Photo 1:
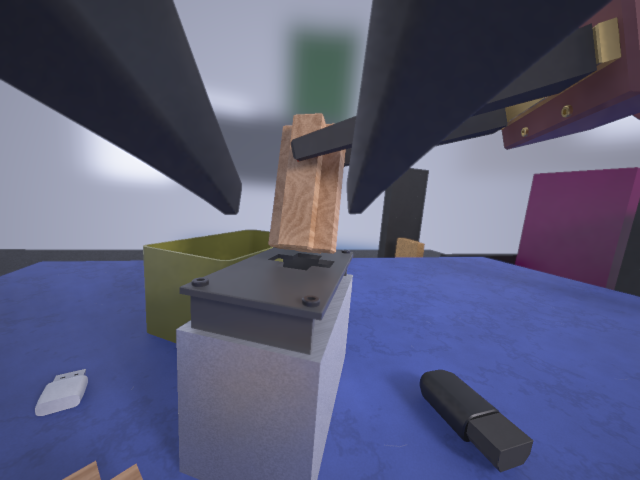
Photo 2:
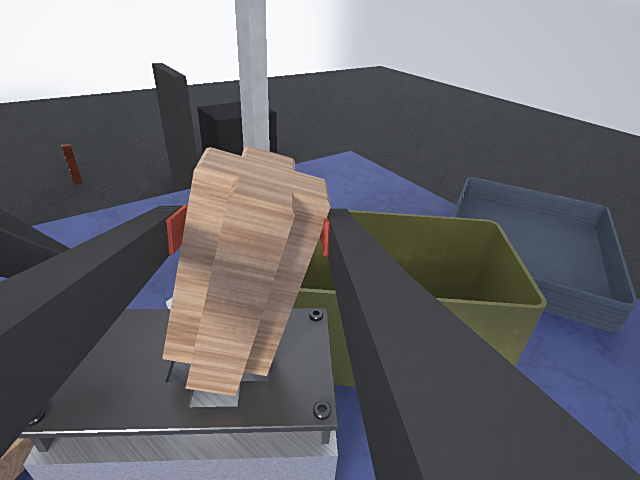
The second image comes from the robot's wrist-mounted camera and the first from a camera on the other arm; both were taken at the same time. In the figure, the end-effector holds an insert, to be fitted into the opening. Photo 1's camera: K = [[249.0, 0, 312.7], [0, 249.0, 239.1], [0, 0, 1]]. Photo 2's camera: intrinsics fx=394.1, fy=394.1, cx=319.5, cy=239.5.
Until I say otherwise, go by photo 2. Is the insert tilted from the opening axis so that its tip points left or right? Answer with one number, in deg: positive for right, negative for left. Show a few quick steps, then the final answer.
Tip at (219, 351)
50 mm back along its center line: (246, 249)
If it were straight, that would be at (204, 247)
The difference has a component of 41.8 px right
At about 3.17 px/mm, that's 41.8 / 3.17 = 13.2 mm
Its top leans asin(13.2 / 50) = 15° that way, so its tip points left
=> -15
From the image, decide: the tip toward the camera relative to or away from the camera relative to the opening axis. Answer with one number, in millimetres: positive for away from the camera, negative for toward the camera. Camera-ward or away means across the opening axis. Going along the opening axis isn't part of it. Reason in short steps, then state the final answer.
Photo 2: tip at (219, 351), opening at (220, 362)
Photo 1: tip at (302, 250), opening at (301, 260)
Let g be the gap along the axis, d the offset away from photo 2's camera, and s the offset to the right in photo 2
s ≈ -0.1 mm
In photo 2 it looks 4.1 mm out along the axis: 0.64 g + 0.77 d = 4.1
In photo 1 it looks 6.3 mm out along the axis: 0.97 g + 0.01 d + 0.25 s = 6.3
Solving: g = 6.5 mm, d = -0.1 mm
=> -0.1
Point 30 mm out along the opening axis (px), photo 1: (304, 212)
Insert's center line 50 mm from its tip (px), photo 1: (311, 172)
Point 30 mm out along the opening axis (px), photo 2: (213, 307)
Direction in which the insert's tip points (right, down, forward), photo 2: [-0.31, 0.81, 0.49]
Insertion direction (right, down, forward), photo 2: [-0.05, 0.83, 0.56]
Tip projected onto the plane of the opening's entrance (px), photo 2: (220, 362)
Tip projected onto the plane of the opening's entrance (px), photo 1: (301, 260)
